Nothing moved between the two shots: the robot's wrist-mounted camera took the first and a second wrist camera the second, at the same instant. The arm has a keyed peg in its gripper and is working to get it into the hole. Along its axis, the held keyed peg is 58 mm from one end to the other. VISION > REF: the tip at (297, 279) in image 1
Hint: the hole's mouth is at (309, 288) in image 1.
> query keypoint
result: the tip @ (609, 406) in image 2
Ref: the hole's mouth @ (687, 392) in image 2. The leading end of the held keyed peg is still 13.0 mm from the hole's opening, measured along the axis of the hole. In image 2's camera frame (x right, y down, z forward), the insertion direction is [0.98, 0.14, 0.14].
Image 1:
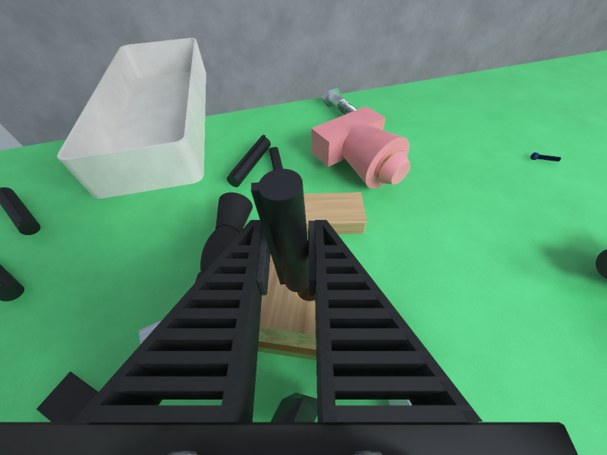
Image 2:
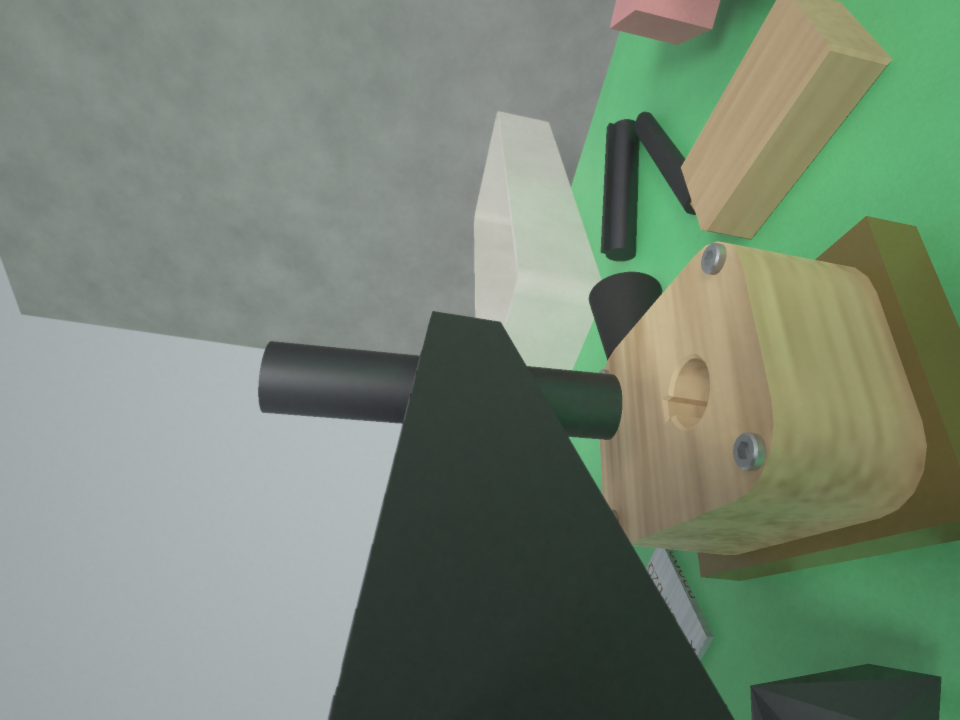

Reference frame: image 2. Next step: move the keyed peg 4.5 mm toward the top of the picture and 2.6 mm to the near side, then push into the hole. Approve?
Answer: Not yet. Swing the keyed peg's tail end 3° toward the top of the picture, pivoting on its tip. Turn it 13° clockwise, as seen from its tail end. Then make that move, and push it straight in.

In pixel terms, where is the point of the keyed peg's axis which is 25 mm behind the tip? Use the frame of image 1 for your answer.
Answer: (292, 249)

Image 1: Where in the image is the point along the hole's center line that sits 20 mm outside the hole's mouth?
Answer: (308, 266)

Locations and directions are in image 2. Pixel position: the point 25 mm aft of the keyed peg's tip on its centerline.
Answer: (469, 394)

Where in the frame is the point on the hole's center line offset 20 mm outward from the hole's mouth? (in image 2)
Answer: (579, 376)

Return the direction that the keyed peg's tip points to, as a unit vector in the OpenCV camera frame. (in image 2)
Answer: [0.99, 0.10, 0.14]

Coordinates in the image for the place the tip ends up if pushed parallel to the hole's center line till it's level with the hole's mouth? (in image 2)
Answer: (676, 416)

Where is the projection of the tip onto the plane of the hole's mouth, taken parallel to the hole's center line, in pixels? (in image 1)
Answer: (299, 292)

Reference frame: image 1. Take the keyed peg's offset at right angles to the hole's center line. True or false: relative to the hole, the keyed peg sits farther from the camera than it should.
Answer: False

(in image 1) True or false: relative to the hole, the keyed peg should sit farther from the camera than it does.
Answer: True

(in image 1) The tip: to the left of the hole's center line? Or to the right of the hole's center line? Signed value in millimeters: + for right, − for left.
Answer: -4.9

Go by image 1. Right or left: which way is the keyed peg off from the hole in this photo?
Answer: It's off to the left.

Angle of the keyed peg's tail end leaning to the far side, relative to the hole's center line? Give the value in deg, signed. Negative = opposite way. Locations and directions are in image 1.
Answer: -2

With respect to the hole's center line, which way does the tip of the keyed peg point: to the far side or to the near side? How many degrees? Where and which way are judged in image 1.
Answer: 2° to the far side
